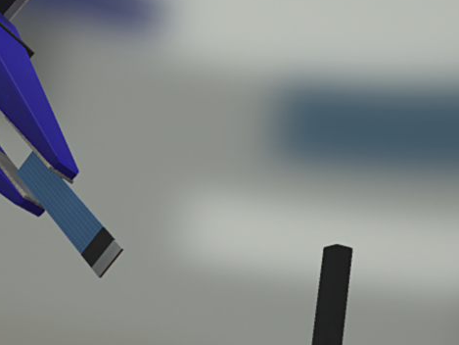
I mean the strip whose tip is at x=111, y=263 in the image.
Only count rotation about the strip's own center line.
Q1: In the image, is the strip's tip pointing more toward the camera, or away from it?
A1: toward

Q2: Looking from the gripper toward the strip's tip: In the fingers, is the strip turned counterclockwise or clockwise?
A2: clockwise
